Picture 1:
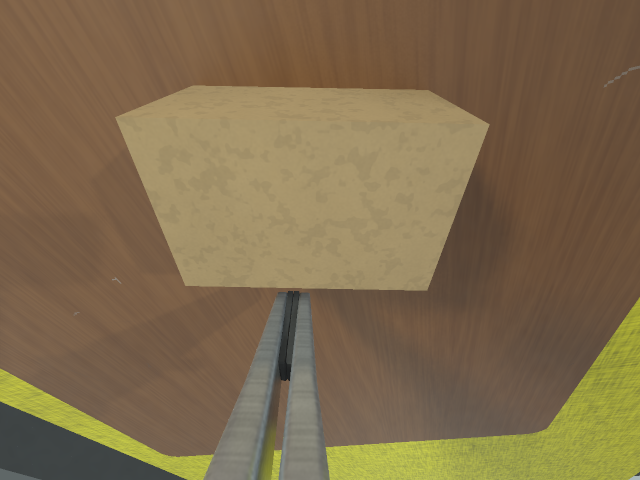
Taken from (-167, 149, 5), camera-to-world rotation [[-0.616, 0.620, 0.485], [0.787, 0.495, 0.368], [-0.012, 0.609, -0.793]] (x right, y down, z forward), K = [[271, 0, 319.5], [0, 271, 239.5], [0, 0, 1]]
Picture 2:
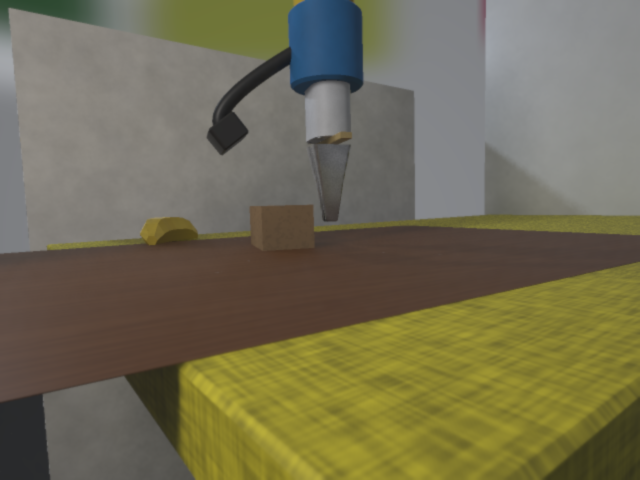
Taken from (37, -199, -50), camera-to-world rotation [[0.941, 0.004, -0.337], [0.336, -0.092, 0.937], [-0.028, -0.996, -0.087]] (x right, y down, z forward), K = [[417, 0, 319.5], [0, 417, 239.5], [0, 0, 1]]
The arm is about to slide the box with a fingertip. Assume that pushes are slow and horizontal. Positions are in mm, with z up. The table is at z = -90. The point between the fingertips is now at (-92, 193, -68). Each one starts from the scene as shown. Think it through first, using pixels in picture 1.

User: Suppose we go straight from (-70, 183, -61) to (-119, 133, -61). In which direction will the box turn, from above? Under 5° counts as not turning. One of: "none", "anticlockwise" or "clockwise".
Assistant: Center of mass: (308, 186)
Path: (242, 331) to (158, 171)
Looking along the push, its line passes 36 mm left of the center of mass.
Pushing on the left turns it clockwise.
Answer: clockwise

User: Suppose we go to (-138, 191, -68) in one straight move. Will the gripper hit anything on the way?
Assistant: Path of the gripper's tip: (294, 300) to (370, 224)
Height above the table: 22 mm to 22 mm
After 22 mm, a finger hits the box at (311, 287).
Answer: Yes.

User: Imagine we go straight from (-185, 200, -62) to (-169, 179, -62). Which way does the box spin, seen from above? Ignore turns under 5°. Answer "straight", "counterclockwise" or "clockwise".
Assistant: Center of mass: (308, 186)
Path: (545, 128) to (430, 126)
Looking along the push, its line passes 20 mm right of the center of mass.
Pushing on the right turns it counterclockwise.
Answer: counterclockwise
